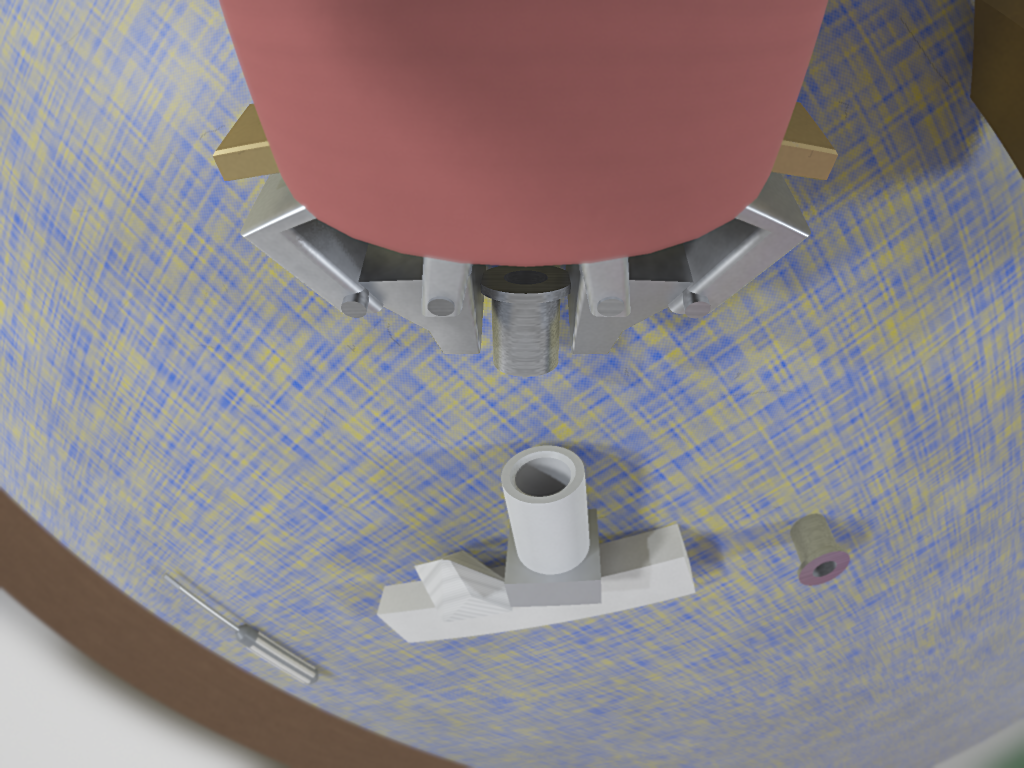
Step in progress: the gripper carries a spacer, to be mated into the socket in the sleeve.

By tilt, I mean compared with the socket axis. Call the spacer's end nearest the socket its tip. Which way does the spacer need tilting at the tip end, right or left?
Right
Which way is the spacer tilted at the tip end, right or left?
Left
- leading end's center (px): (525, 360)
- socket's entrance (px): (542, 472)
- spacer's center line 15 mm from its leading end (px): (525, 296)
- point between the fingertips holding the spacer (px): (525, 306)
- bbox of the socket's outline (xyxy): [514, 454, 570, 493]
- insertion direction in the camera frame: [0.14, 0.83, 0.55]
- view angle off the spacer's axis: 62°
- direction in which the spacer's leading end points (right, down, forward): [0.01, 0.86, 0.51]
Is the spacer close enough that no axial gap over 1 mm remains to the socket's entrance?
no
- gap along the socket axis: 34 mm
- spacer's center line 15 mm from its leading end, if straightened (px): (516, 298)
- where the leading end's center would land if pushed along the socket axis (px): (542, 473)
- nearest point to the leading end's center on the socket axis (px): (525, 360)
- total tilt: 8°
